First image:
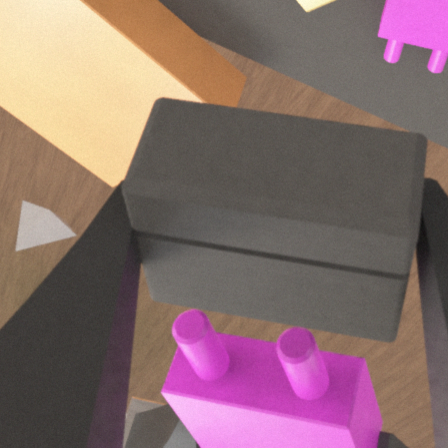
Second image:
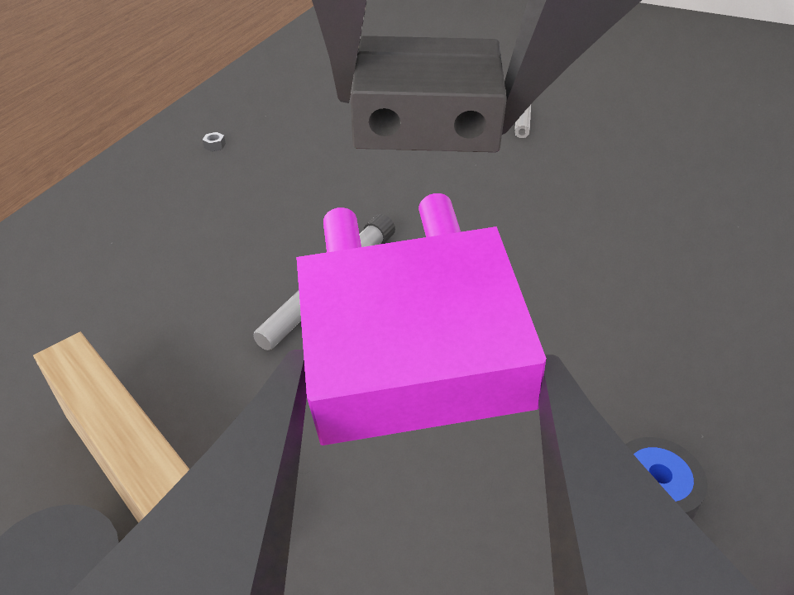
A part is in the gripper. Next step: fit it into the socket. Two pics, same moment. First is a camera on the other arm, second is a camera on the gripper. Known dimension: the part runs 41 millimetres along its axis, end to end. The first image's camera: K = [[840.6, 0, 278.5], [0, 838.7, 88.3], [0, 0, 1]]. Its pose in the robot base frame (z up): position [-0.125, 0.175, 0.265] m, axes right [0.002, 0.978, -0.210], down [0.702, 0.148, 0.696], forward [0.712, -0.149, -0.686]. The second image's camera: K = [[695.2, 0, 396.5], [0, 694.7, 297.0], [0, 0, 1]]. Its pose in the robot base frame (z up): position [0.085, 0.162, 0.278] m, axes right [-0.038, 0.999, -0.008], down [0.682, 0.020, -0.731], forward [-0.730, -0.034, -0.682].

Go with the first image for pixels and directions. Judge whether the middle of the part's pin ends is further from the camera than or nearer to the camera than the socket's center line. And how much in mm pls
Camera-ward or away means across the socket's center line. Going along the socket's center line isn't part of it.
Further, 4.2 mm

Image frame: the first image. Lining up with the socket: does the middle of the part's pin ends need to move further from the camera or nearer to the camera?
Nearer

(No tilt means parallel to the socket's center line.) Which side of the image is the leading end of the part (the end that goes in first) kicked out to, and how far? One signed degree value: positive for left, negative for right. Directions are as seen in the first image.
10°

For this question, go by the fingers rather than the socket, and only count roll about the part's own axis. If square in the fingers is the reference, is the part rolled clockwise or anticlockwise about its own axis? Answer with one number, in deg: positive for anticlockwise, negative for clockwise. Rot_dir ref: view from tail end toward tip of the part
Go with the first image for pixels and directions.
3

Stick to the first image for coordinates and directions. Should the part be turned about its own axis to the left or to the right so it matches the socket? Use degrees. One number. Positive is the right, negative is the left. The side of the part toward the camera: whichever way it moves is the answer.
4

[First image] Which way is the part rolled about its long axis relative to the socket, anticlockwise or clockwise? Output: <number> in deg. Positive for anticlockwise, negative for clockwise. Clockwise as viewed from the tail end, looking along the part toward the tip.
4

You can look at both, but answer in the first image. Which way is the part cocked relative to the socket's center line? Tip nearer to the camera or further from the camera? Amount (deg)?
Further, 2°
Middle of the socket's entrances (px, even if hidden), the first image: (280, 274)
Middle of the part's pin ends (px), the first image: (241, 333)
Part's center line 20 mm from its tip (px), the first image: (269, 390)
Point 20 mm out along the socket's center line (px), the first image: (282, 346)
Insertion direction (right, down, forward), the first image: [-0.01, -0.66, -0.75]
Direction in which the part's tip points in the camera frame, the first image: [-0.20, -0.67, -0.72]
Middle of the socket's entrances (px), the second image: (427, 123)
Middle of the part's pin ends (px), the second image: (387, 211)
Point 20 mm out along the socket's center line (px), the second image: (426, 186)
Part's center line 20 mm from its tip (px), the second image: (405, 294)
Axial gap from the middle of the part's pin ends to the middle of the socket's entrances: 23.9 mm
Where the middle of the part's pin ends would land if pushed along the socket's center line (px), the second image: (393, 134)
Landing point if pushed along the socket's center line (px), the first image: (232, 248)

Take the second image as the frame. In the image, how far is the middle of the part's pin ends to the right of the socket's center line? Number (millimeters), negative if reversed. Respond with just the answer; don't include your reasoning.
-6.6

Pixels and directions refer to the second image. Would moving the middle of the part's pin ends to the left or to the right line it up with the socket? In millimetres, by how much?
Right, 6.6 mm
